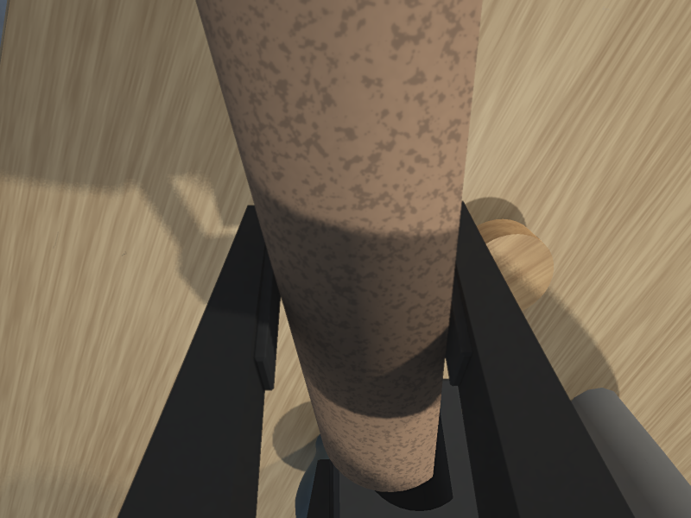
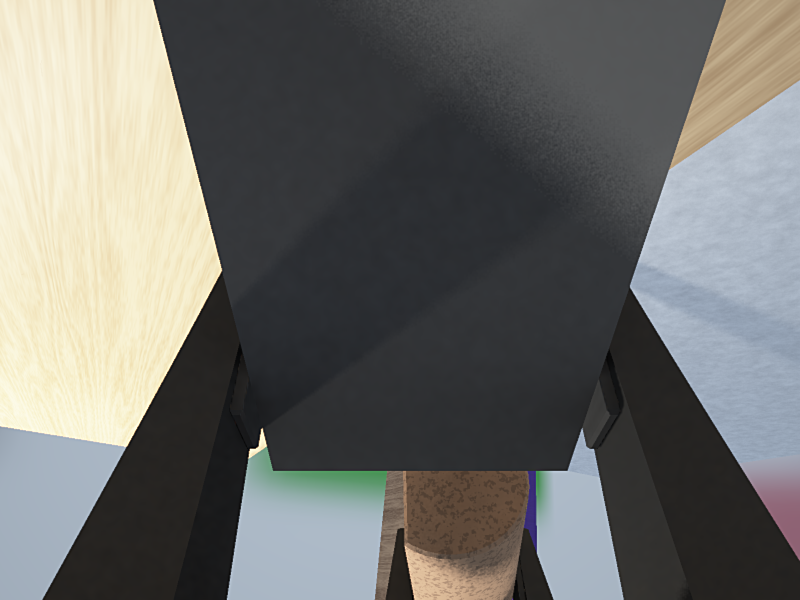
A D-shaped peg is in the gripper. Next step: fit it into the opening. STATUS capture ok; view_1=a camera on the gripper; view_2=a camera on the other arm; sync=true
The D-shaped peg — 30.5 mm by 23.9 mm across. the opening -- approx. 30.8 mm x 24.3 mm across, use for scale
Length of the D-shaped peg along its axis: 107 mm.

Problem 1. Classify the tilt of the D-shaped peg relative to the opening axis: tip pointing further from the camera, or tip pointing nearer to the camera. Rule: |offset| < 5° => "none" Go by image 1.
none

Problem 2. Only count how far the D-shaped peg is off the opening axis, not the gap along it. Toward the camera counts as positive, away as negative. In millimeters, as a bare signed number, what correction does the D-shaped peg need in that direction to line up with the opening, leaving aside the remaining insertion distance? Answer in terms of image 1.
-6

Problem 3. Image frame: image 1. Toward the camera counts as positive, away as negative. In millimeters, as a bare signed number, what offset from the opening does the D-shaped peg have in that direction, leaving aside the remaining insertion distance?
6

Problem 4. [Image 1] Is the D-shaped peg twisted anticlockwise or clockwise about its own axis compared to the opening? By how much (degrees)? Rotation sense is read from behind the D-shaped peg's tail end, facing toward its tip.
1° clockwise

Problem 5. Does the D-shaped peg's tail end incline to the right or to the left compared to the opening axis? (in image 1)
Left

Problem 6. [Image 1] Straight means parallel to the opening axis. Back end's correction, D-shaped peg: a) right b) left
a

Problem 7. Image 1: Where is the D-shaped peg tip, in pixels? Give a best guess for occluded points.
[387, 423]

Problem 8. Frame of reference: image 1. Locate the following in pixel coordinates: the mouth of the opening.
[414, 450]

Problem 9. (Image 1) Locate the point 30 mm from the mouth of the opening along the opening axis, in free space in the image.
[427, 406]

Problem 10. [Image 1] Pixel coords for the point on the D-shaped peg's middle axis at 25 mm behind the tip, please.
[383, 364]

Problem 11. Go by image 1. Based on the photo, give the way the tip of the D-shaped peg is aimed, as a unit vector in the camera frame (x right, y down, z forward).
[0.09, 0.69, 0.72]

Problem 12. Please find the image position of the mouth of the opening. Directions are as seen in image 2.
[398, 360]

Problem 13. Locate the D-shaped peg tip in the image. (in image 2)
[448, 476]

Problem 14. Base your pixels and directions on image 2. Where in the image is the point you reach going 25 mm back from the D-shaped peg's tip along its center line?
[450, 532]

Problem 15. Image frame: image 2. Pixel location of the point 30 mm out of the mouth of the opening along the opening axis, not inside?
[399, 465]

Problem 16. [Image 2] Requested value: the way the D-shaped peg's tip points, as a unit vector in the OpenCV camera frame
[-0.08, -0.71, -0.70]

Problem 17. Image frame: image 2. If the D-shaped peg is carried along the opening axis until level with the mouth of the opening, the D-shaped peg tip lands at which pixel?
[458, 375]

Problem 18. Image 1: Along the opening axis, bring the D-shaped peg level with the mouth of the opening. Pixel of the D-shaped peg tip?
[380, 463]

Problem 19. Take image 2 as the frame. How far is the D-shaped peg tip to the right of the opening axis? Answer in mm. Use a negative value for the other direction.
10

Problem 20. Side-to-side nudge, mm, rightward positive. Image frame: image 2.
-10 mm
